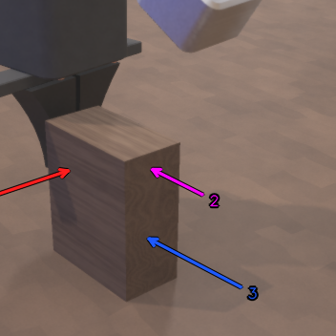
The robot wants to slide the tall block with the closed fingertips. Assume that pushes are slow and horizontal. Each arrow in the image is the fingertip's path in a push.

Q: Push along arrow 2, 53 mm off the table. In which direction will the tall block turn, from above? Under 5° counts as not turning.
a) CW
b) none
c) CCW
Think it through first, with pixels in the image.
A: The push goes from (202, 194) to (152, 169).
In the image, it goes mostly left.
The center of mass is at (111, 200). Projected to the push's height, it's at (111, 163).
The push's line passes above the center of mass.
Pushing left, above the center of mass, turns it counterclockwise.
Answer: c
